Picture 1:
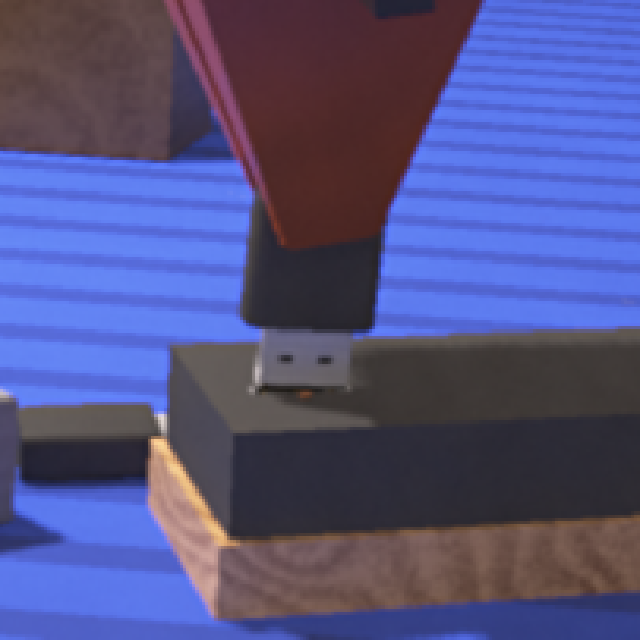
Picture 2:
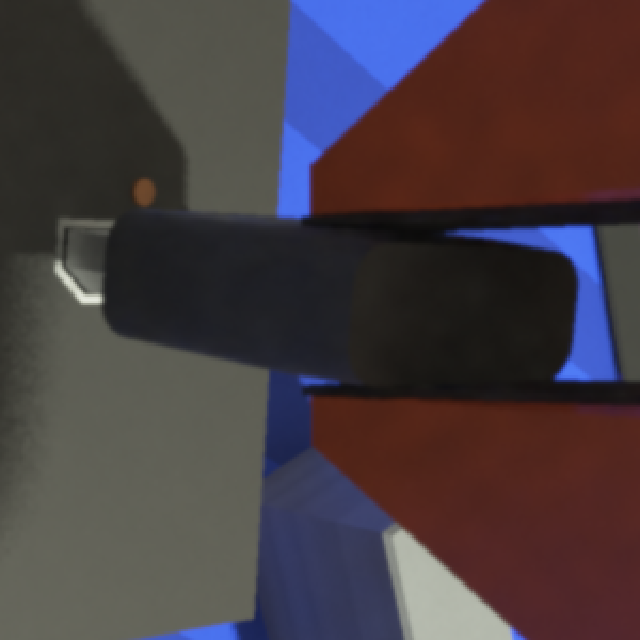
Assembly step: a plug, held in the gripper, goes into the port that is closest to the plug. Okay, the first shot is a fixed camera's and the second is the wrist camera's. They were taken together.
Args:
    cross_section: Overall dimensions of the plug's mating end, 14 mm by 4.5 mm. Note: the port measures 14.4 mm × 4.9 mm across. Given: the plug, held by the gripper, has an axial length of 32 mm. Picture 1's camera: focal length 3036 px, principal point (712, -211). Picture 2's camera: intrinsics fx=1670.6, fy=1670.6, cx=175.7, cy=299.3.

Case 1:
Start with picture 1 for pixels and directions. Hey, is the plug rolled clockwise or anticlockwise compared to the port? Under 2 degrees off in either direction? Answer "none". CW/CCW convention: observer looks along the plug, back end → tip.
none
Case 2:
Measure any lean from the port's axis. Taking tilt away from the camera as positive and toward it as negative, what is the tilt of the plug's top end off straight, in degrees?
+3°
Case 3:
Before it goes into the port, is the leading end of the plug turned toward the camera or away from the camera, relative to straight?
toward
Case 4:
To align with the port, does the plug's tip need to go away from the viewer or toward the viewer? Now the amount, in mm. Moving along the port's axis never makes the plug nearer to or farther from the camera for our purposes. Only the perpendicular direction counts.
0 mm
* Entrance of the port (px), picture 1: (298, 387)
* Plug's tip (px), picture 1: (299, 383)
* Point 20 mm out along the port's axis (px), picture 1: (304, 261)
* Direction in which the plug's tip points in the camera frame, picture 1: [-0.12, 0.99, 0.01]
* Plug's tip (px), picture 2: (142, 262)
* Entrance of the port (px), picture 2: (137, 262)
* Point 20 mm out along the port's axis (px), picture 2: (339, 282)
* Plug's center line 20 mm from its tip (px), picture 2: (328, 292)
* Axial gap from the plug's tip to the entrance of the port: 1 mm
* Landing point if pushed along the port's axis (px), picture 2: (136, 262)
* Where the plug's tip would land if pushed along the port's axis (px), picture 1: (298, 387)
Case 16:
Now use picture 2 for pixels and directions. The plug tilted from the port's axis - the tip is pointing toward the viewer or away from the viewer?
Away
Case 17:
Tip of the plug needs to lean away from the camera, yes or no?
No
